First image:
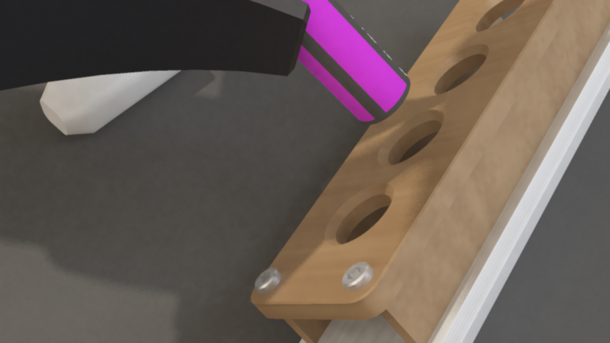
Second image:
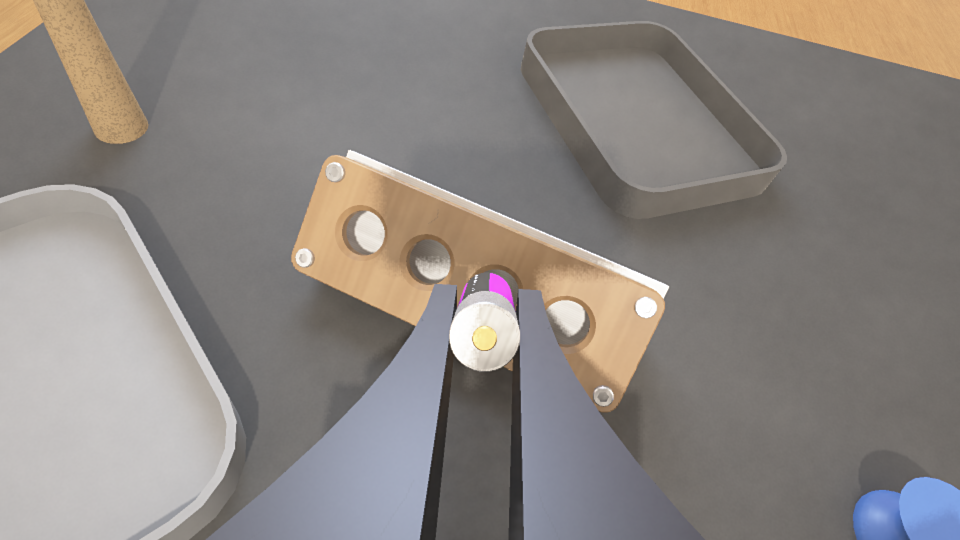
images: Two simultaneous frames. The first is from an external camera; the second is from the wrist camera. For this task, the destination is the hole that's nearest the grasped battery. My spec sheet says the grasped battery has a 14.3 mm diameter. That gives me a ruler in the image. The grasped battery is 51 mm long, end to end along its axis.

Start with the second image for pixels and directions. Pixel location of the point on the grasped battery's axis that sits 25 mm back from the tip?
[486, 313]
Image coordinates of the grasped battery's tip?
[487, 296]
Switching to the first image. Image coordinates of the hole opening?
[410, 137]
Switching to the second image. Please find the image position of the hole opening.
[494, 293]
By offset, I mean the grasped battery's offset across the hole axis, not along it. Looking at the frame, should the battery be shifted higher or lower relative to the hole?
Lower
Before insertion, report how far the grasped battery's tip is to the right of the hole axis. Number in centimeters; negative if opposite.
-0.1
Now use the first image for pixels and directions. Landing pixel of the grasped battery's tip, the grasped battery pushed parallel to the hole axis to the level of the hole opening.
[412, 134]
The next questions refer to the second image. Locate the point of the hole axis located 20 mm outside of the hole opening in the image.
[483, 304]
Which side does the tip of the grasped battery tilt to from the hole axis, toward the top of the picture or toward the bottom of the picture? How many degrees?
0.5° up
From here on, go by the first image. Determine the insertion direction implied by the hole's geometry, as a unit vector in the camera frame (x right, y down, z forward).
[0.61, 0.70, 0.35]
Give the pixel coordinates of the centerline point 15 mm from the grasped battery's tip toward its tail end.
[342, 56]
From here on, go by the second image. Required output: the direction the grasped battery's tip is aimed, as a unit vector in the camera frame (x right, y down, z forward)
[0.02, -0.12, 0.99]
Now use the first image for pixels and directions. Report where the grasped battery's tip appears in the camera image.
[385, 100]
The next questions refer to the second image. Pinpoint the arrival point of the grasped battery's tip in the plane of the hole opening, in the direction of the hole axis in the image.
[493, 291]
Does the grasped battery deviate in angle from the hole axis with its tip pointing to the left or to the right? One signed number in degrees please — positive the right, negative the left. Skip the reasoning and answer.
-9.5
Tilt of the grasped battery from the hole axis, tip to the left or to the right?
left
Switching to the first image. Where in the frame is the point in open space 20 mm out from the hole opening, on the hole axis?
[357, 71]
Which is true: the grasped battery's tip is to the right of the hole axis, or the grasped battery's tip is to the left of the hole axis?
right
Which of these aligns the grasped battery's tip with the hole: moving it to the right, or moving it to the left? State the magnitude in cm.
0.1 cm left
